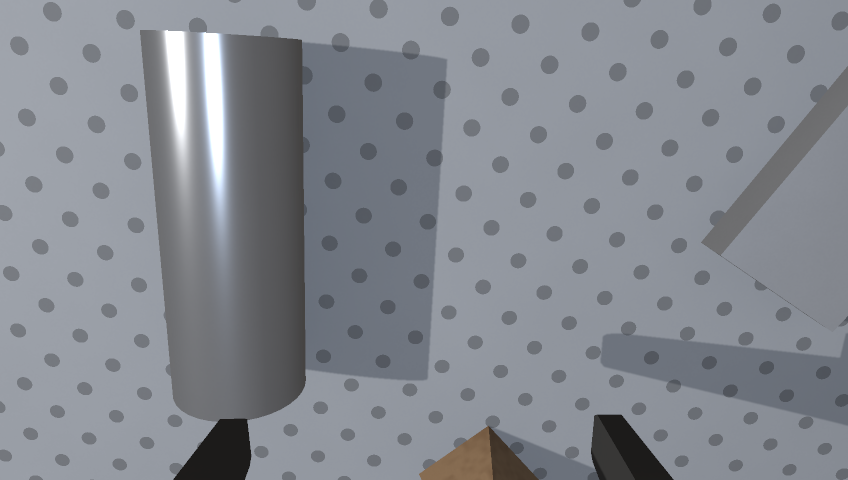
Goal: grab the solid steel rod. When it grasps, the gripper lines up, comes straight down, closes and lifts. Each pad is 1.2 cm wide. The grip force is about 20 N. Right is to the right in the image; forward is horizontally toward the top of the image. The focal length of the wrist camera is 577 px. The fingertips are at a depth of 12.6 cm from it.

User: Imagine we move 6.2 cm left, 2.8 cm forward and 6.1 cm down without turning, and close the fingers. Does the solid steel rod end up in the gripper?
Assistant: Yes
